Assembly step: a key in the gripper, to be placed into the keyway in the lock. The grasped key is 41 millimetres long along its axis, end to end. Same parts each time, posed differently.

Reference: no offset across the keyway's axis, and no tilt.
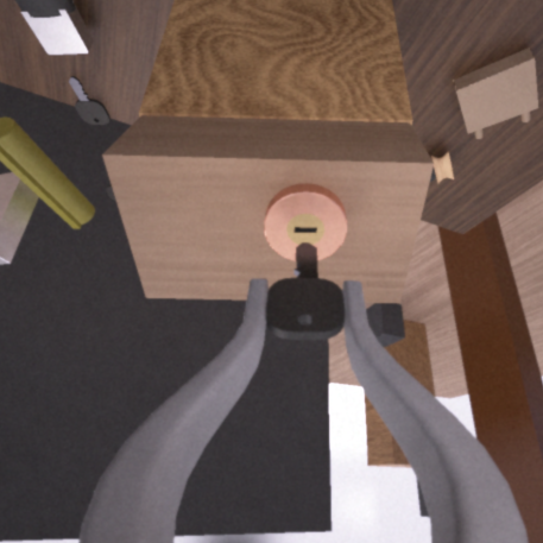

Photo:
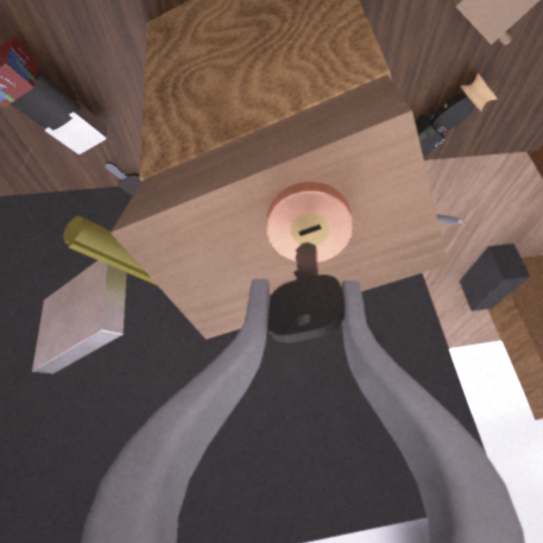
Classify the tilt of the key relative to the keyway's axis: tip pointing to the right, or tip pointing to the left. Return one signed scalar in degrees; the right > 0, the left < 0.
1

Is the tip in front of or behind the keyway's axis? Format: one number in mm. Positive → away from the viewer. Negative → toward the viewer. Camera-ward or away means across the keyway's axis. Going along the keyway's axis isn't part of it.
3

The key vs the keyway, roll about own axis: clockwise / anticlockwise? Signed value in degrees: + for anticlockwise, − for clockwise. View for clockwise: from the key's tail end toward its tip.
-6
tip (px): (305, 245)
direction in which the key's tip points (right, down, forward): [0.00, -0.63, 0.78]
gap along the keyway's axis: 5 mm

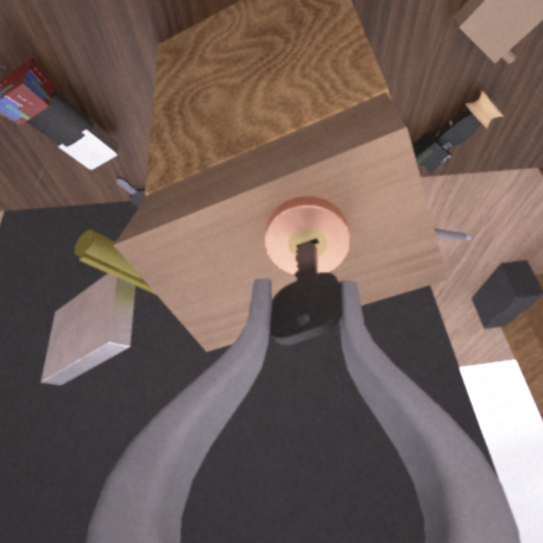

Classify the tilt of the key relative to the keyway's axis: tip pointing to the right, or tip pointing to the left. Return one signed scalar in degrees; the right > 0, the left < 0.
0

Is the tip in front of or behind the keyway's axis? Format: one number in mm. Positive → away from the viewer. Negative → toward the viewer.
-2

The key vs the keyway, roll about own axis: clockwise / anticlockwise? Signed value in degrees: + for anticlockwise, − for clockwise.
4
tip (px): (305, 245)
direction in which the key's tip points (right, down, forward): [0.00, -0.63, 0.78]
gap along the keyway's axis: 3 mm

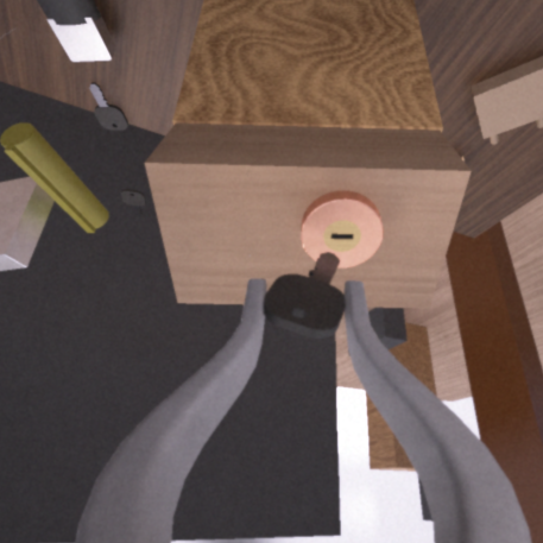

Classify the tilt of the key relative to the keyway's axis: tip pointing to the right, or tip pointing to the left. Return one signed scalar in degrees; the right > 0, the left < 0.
16

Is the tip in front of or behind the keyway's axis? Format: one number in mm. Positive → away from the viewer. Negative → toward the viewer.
0

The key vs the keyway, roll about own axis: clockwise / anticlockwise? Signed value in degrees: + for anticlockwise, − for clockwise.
-9
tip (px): (330, 255)
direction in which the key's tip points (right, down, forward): [0.29, -0.48, 0.83]
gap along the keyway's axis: 11 mm

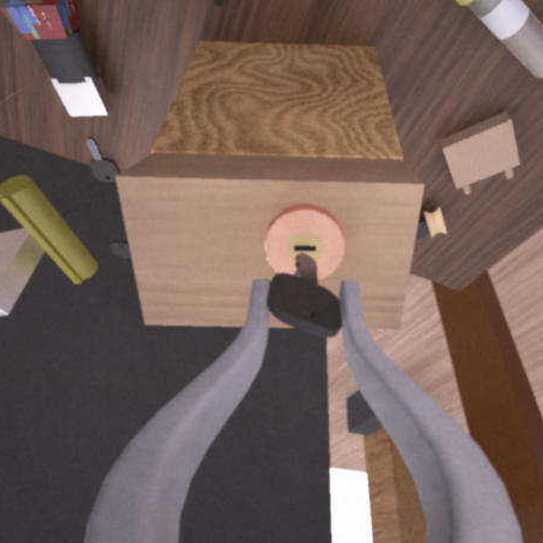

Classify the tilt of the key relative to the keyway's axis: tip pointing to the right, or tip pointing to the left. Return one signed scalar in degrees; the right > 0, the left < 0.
0

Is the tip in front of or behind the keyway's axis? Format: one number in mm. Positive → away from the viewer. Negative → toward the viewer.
-2

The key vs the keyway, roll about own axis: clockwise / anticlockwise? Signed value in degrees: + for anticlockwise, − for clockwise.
-23
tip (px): (305, 256)
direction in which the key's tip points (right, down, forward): [0.00, -0.46, 0.89]
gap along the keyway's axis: 11 mm

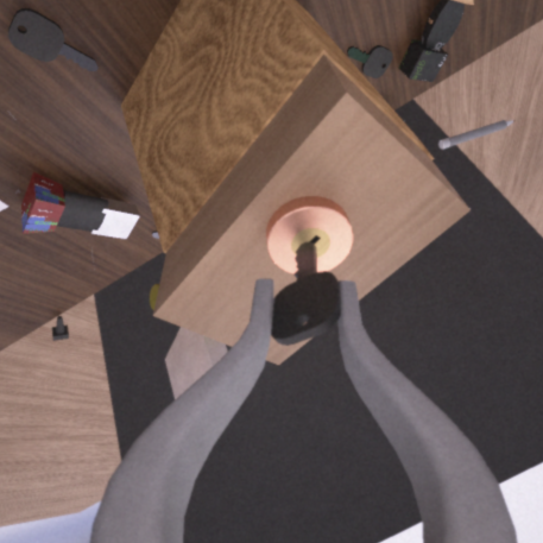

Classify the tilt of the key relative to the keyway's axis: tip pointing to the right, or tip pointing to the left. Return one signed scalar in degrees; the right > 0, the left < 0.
7

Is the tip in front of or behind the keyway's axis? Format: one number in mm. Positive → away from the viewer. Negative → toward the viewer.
-1

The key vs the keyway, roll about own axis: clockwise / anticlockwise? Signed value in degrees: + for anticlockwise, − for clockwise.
-19
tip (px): (305, 245)
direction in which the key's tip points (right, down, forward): [0.00, -0.63, 0.78]
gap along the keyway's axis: 1 mm

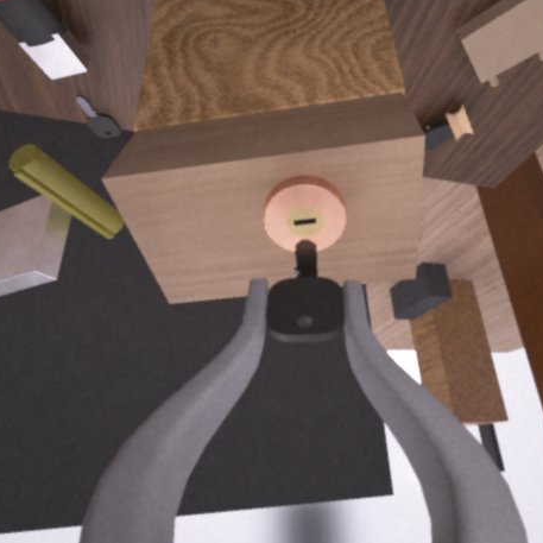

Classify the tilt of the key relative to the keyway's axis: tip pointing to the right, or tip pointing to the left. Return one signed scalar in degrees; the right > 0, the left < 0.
0

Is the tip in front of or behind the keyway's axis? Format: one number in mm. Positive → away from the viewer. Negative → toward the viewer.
0

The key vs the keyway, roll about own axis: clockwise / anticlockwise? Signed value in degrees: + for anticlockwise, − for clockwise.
-5
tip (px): (305, 241)
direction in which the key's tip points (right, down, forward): [0.00, -0.67, 0.74]
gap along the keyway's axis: 12 mm

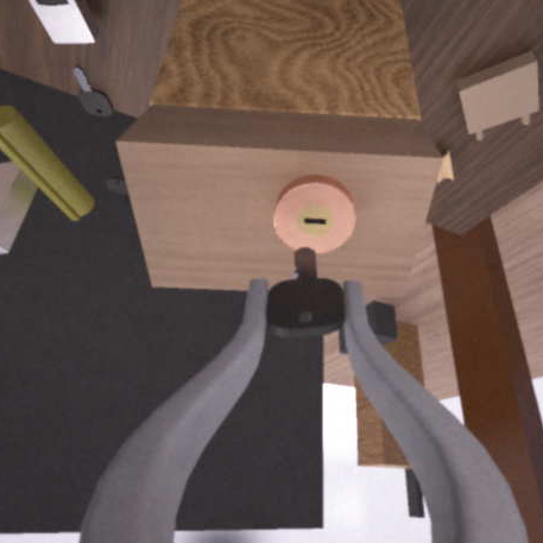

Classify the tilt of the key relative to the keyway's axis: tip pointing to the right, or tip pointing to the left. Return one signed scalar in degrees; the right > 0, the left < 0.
-1

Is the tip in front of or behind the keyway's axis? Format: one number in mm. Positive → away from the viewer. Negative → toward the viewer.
3

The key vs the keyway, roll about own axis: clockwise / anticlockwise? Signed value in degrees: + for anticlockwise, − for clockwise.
7
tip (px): (304, 249)
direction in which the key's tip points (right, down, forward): [-0.01, -0.56, 0.83]
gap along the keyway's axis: 13 mm
